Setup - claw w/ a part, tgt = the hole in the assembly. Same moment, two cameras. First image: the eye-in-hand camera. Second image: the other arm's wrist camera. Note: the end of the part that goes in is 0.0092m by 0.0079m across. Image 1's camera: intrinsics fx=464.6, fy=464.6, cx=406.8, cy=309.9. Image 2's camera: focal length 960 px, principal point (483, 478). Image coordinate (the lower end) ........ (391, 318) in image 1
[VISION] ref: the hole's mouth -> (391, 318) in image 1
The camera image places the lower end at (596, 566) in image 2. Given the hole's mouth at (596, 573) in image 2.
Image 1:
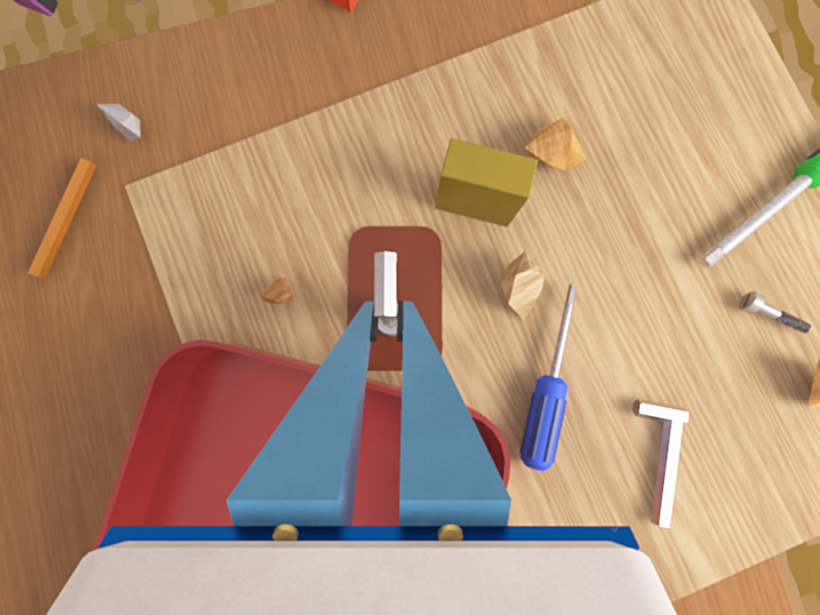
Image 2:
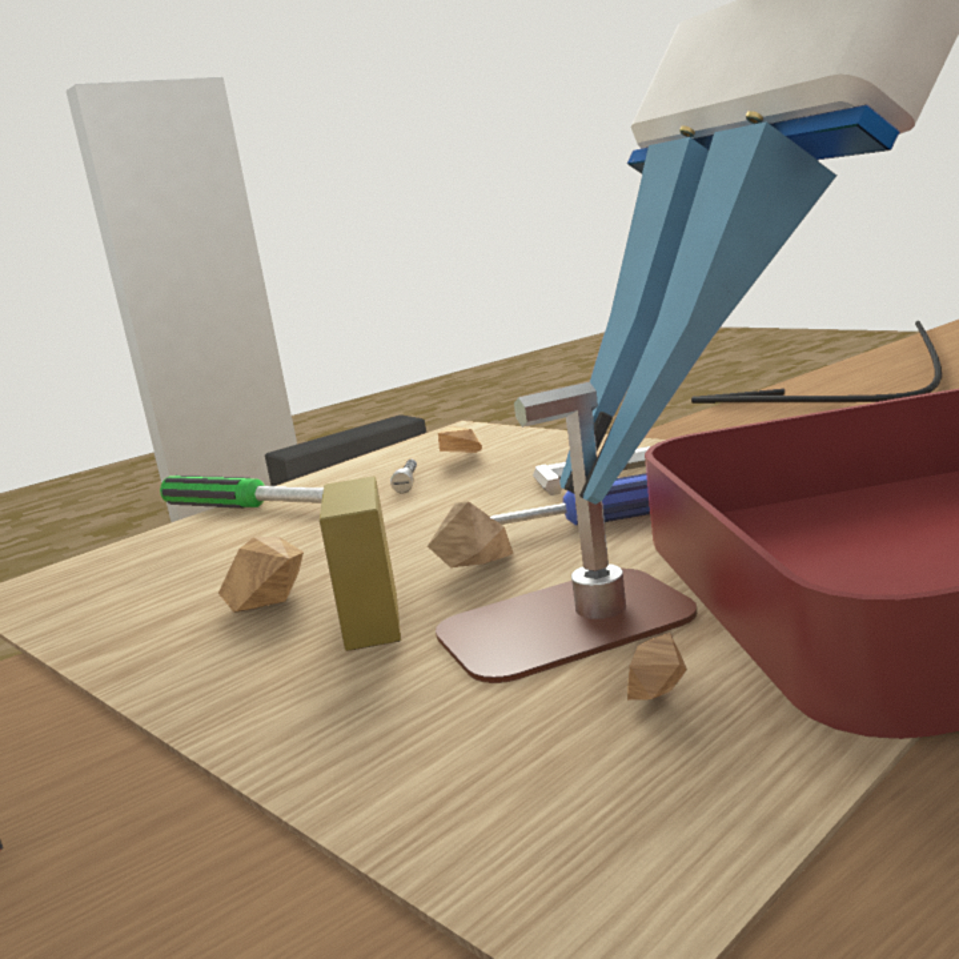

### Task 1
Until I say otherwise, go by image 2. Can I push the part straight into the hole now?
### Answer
Yes. It's lined up and straight, so guide it straight in.
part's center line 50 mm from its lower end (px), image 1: (386, 305)
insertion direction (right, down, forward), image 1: [0.00, 0.11, 0.99]
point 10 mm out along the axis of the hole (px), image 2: (593, 544)
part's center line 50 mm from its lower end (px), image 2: (579, 414)
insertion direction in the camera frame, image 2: [0.14, 0.95, 0.28]
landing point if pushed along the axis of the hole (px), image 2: (596, 573)
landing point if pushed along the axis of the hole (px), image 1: (391, 318)

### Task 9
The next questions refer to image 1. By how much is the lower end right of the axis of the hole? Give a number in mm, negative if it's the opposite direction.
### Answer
0.1
